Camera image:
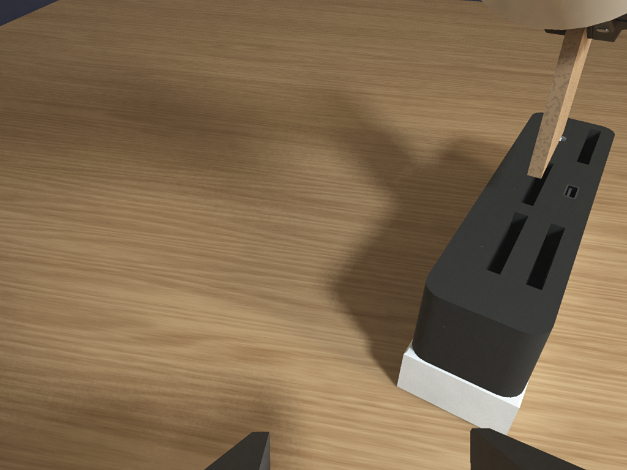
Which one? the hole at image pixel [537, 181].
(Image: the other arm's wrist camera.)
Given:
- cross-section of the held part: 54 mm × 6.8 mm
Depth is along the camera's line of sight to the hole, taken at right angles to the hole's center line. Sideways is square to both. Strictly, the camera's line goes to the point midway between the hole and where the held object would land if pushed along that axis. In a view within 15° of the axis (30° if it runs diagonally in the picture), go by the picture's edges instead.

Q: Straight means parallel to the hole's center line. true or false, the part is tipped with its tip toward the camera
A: false
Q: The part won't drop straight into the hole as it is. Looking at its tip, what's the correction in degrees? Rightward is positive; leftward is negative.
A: -3°
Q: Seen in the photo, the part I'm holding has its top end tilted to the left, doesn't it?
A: Yes
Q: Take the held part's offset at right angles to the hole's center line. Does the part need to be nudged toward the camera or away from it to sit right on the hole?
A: Away from it
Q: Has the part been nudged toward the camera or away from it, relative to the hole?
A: Toward it
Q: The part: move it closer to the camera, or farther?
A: Farther
